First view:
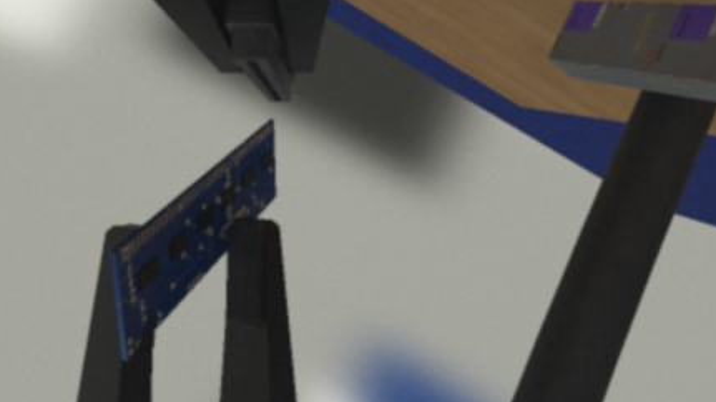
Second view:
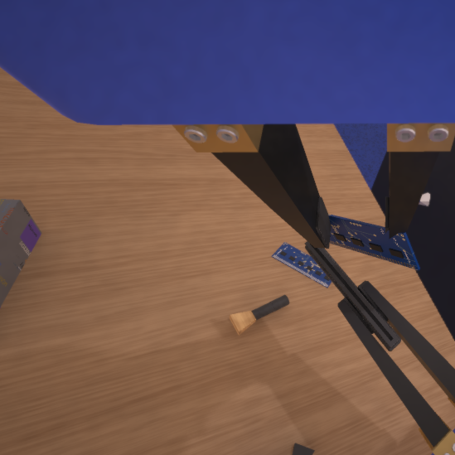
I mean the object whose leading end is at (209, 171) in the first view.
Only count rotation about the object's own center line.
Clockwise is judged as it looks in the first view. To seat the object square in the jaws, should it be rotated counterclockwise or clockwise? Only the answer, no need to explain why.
clockwise

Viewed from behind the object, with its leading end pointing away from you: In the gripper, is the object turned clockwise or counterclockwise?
clockwise

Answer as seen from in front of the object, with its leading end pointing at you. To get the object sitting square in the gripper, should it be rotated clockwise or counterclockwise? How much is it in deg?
clockwise, 31 degrees
